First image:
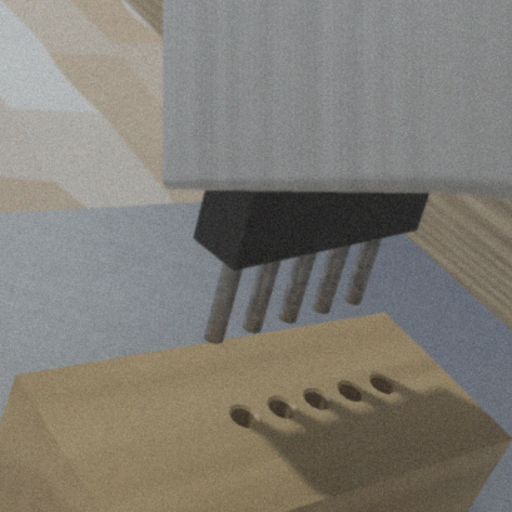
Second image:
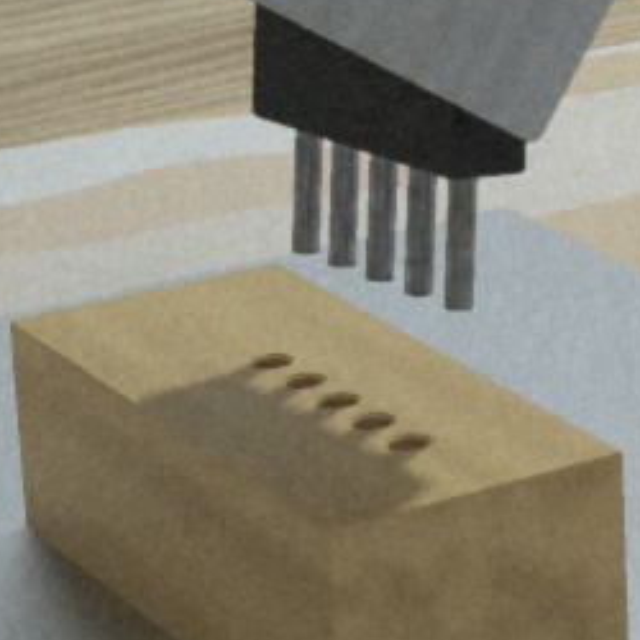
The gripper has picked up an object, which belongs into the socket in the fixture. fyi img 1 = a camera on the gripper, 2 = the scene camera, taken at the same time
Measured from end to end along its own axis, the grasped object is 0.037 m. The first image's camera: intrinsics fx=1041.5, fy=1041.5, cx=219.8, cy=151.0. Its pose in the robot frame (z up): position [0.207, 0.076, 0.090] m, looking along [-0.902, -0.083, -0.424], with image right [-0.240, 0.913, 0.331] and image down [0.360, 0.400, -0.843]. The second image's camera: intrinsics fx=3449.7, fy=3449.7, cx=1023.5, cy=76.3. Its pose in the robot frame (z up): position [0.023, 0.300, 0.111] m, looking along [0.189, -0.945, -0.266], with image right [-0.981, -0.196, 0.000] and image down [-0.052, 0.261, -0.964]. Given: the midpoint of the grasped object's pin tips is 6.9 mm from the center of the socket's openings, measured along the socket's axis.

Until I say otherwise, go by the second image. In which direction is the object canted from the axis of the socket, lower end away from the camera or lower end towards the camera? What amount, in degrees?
towards, 6°
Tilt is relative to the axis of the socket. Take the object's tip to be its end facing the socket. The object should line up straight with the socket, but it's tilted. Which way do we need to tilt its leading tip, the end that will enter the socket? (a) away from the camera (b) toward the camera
a
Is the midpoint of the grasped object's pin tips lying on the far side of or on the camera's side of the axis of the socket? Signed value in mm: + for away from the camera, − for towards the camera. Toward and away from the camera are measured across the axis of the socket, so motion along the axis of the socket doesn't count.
6
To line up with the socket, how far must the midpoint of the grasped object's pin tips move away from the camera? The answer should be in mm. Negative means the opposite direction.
-6
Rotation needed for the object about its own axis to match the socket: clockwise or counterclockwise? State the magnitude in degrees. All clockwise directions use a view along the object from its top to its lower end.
clockwise, 4°
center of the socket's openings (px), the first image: (317, 398)
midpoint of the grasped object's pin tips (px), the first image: (287, 317)
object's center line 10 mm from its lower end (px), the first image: (312, 234)
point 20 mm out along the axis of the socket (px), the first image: (394, 246)
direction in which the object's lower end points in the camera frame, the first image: [-0.23, 0.90, 0.38]
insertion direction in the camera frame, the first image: [-0.33, 0.84, 0.42]
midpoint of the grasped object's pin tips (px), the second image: (379, 279)
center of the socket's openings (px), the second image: (337, 400)
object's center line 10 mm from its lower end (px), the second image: (384, 141)
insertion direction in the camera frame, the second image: [0.00, 0.96, 0.27]
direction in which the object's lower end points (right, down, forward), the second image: [-0.06, 0.99, 0.16]
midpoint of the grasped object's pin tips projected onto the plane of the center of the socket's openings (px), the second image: (384, 370)
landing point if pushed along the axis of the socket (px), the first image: (264, 368)
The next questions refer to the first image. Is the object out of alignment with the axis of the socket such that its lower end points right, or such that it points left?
right
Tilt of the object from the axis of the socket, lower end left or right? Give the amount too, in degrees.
right, 7°
